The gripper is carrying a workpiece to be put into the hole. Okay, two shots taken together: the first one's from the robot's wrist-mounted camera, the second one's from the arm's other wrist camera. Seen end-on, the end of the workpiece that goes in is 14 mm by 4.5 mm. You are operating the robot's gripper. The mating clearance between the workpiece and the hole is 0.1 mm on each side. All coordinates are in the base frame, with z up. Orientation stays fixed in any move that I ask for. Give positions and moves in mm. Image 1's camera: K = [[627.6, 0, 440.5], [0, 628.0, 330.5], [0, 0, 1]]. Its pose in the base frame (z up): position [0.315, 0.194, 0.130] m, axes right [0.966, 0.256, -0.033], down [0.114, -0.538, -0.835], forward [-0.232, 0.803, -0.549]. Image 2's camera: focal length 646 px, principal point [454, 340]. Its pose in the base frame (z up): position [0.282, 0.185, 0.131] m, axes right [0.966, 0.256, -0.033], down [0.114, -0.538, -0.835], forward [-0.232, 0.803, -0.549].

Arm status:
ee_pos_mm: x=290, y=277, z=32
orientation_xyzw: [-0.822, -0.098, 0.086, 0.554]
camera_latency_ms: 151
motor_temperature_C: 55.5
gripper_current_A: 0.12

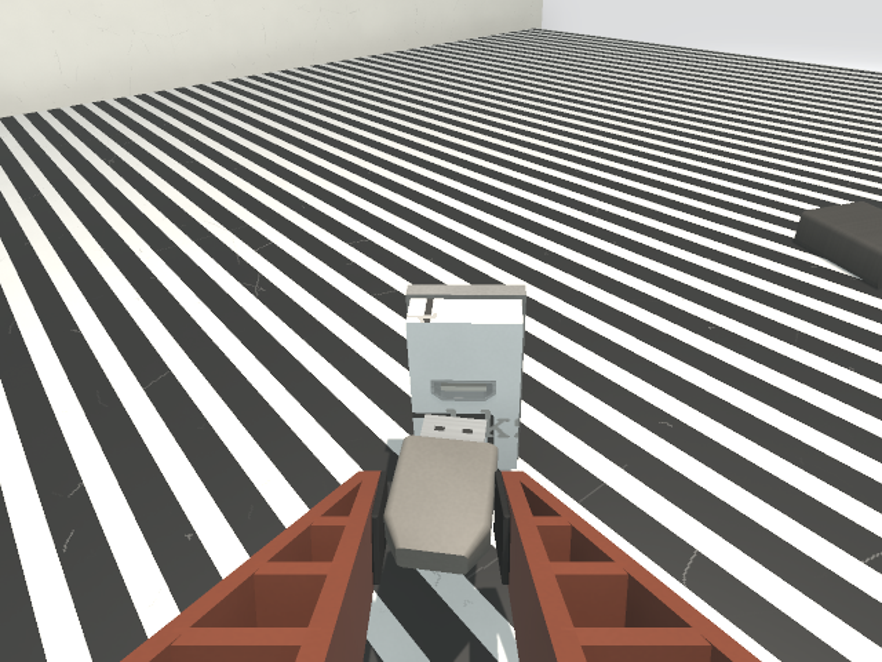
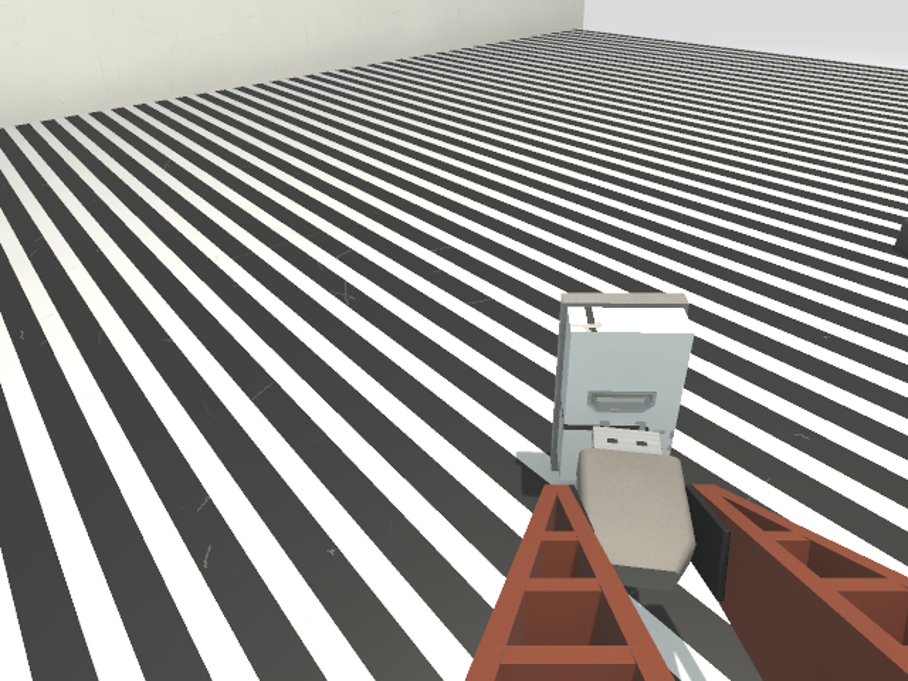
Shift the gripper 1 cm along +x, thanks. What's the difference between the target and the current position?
x=10, y=0, z=0
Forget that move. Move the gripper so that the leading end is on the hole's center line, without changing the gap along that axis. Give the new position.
x=291, y=277, z=31
